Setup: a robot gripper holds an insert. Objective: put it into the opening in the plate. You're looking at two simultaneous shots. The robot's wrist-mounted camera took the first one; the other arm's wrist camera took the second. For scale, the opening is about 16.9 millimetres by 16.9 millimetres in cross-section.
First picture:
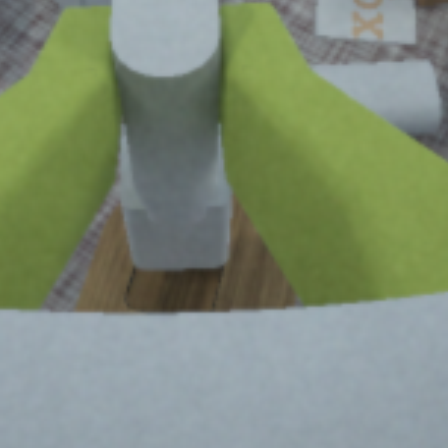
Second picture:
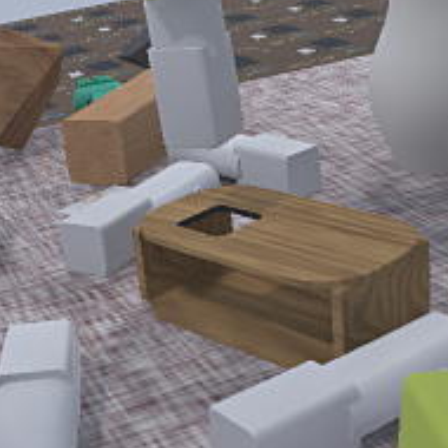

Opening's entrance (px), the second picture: (219, 220)
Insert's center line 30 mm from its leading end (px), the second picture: (185, 25)
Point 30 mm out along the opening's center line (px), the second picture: (207, 110)
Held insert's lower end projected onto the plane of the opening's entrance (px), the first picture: (178, 269)
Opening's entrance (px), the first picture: (176, 278)
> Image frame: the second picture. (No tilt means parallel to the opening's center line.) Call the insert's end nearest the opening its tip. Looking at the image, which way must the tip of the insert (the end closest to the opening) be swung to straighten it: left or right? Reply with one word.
left
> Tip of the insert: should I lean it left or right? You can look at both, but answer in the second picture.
Left.
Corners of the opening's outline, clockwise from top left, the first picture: (146, 232), (226, 250), (207, 325), (123, 305)
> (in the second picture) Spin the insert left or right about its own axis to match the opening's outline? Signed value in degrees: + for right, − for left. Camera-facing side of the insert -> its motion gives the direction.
-15
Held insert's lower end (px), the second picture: (205, 138)
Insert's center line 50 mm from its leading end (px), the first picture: (169, 69)
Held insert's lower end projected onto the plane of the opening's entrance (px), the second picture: (214, 218)
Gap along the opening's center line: 22.4 mm
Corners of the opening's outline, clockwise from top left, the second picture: (174, 224), (219, 204), (264, 215), (219, 237)
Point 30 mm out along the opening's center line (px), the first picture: (176, 222)
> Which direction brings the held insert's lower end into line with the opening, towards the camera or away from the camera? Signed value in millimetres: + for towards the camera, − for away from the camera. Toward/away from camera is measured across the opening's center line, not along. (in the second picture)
+1.6
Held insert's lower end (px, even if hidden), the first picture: (179, 228)
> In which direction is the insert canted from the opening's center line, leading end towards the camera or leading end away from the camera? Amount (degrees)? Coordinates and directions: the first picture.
Towards, 2°
